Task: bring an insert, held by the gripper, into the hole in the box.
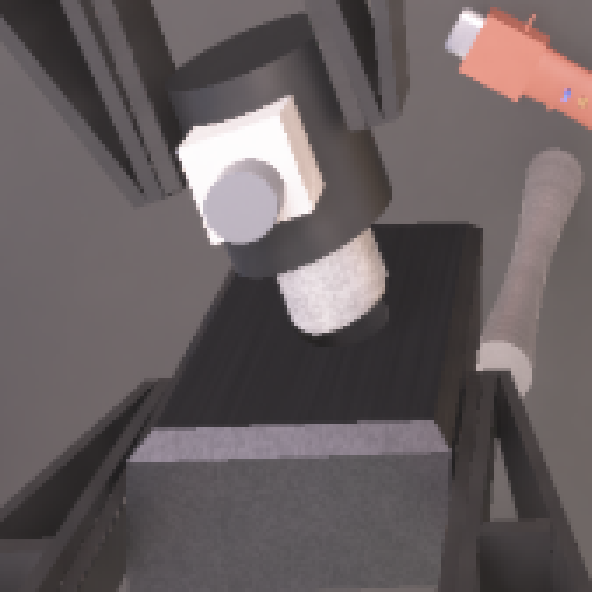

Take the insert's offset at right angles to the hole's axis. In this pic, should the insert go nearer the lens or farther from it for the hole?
Farther
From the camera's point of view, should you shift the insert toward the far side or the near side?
The far side
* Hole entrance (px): (343, 319)
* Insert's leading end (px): (343, 303)
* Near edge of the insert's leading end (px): (342, 327)
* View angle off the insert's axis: 64.1°
